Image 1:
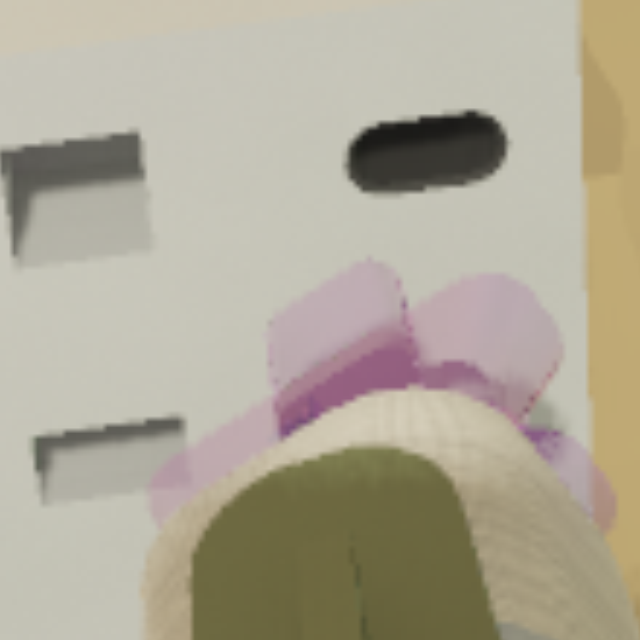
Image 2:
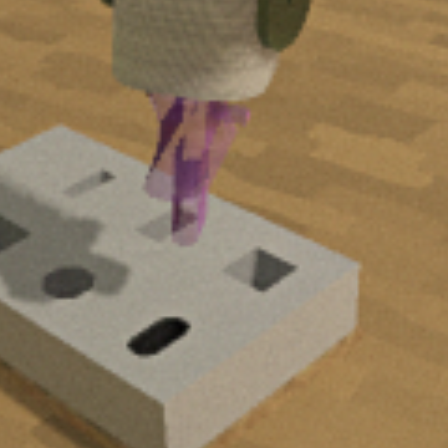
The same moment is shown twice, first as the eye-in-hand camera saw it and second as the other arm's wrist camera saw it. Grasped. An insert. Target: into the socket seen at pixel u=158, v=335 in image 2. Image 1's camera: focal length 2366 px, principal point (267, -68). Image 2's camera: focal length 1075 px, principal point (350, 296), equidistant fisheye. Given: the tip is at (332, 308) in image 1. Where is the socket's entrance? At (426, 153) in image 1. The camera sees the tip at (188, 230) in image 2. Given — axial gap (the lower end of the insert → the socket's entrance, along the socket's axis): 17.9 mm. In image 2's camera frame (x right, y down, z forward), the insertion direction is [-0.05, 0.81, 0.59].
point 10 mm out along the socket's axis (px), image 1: (449, 217)

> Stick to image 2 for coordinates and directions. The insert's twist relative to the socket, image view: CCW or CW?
CCW

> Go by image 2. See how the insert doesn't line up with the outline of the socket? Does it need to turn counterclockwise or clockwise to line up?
clockwise
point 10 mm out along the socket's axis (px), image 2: (155, 293)

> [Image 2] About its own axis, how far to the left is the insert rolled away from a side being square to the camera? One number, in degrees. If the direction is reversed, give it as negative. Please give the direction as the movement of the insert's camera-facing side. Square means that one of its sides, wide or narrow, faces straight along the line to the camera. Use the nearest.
+13

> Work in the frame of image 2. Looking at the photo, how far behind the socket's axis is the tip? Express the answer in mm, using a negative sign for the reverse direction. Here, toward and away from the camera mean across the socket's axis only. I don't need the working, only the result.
+8.5

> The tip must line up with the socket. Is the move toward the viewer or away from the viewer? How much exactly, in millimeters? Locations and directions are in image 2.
toward, 8.5 mm
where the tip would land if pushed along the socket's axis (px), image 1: (300, 186)
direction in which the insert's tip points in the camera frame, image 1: [-0.07, -0.39, 0.92]
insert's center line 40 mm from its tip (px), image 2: (198, 30)
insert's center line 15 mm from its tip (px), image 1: (353, 421)

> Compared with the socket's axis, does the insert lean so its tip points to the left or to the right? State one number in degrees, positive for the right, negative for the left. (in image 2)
-4
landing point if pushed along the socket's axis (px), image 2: (192, 307)
